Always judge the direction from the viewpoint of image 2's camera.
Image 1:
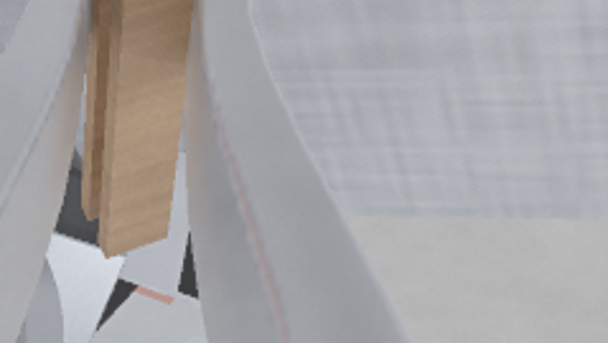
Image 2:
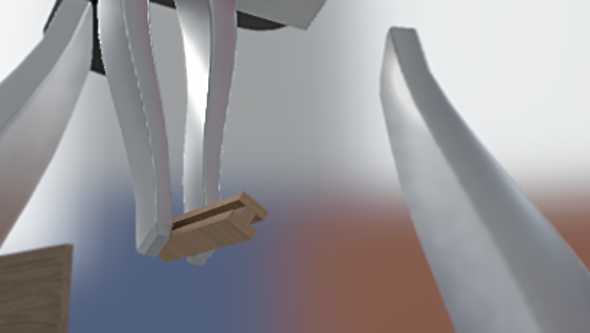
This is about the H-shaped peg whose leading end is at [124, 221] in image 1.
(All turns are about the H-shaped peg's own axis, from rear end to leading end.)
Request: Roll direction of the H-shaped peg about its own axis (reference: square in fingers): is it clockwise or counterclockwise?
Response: clockwise

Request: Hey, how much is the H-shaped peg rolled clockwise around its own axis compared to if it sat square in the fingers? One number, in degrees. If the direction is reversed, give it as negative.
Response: 27
